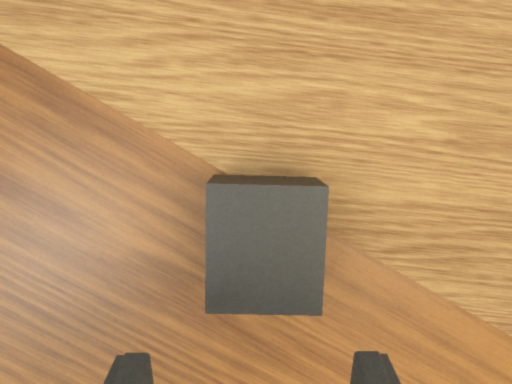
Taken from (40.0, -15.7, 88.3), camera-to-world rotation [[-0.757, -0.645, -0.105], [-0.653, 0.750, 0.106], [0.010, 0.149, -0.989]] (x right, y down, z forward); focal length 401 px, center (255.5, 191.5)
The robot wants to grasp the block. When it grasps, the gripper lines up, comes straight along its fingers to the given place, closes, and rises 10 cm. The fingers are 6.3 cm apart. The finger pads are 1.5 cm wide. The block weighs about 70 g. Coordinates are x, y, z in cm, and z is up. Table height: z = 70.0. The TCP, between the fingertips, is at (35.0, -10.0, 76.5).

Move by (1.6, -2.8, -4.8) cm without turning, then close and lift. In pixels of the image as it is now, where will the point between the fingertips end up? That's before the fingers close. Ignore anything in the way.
(265, 237)

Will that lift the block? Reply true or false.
true

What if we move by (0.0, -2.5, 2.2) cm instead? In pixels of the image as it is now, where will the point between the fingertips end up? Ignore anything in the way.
(315, 354)

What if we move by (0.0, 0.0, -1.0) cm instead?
(252, 355)
